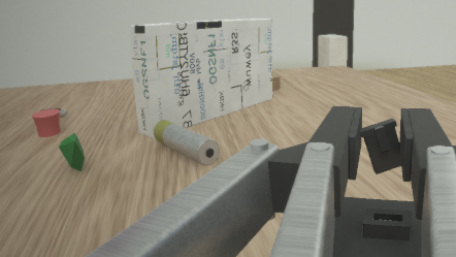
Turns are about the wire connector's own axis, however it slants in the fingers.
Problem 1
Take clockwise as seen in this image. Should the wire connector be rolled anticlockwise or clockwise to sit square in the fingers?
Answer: Clockwise

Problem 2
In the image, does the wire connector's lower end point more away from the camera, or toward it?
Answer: Away
